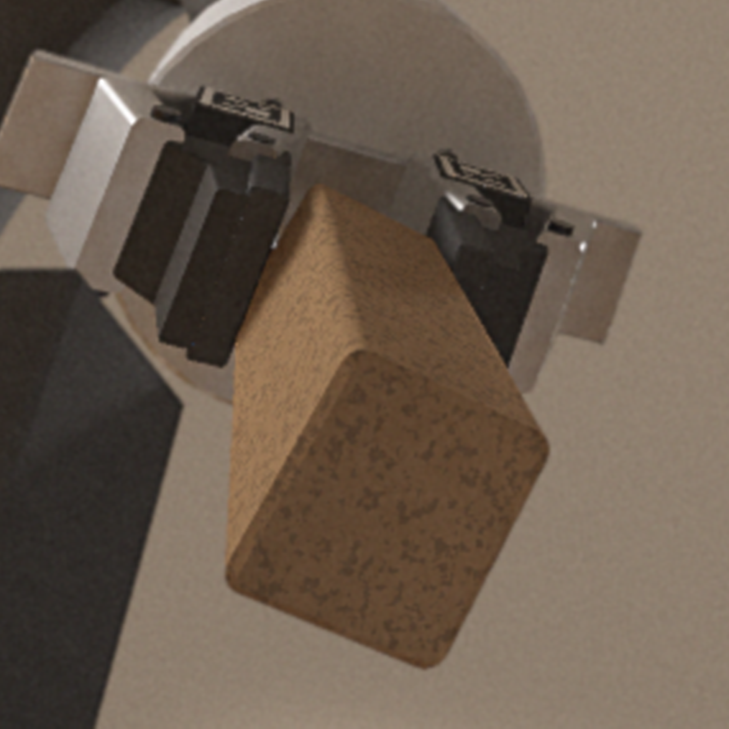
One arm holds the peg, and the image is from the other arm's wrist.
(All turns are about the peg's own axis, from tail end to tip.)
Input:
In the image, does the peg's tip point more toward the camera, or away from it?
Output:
Toward
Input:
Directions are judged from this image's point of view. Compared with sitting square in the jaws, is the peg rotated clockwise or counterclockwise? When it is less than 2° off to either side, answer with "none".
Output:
Clockwise
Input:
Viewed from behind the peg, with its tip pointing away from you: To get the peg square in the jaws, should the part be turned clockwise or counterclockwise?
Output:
Clockwise
